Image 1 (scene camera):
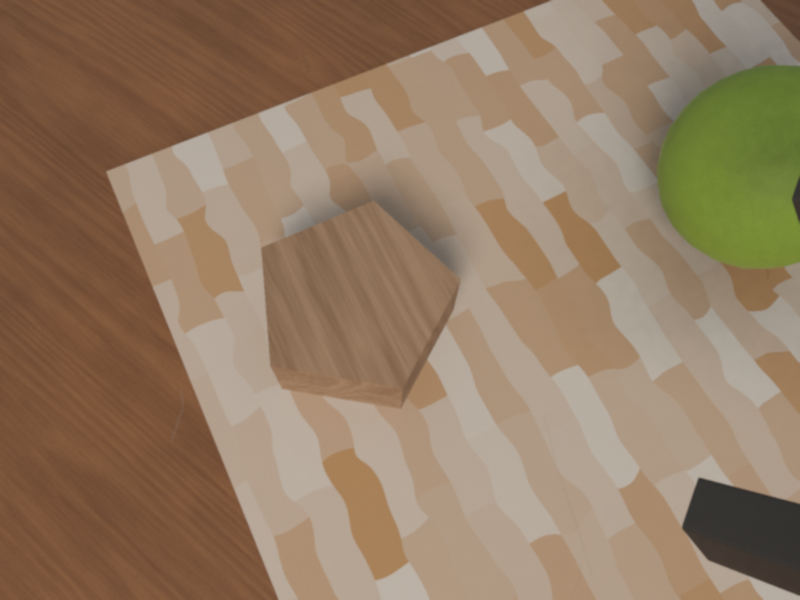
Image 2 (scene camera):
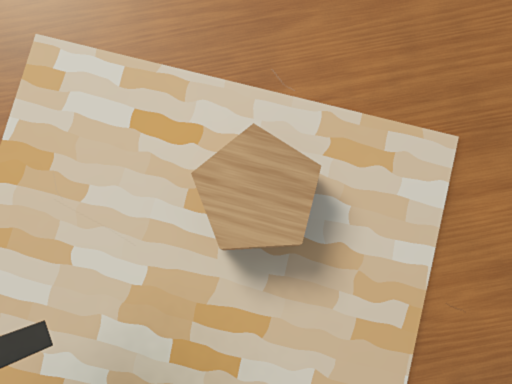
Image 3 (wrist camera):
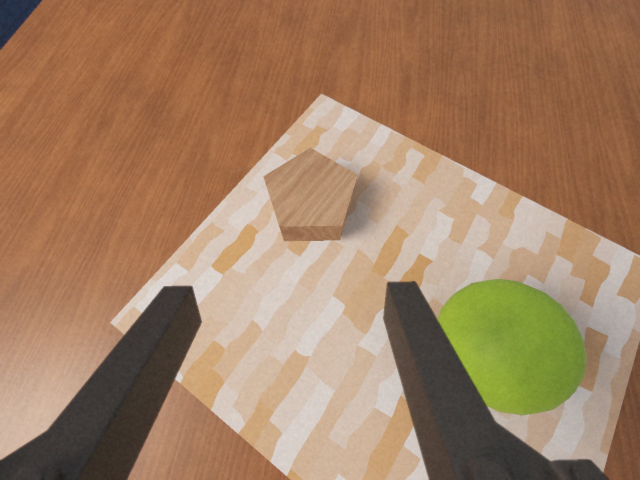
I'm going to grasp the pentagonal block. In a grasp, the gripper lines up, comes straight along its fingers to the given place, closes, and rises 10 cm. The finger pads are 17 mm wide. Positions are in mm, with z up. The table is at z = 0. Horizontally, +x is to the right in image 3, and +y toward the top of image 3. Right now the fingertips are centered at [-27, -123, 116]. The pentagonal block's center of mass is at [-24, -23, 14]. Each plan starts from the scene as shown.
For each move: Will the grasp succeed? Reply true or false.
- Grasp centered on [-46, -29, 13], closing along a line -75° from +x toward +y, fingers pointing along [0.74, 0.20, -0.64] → true
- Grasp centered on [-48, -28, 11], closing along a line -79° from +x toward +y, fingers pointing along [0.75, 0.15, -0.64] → true
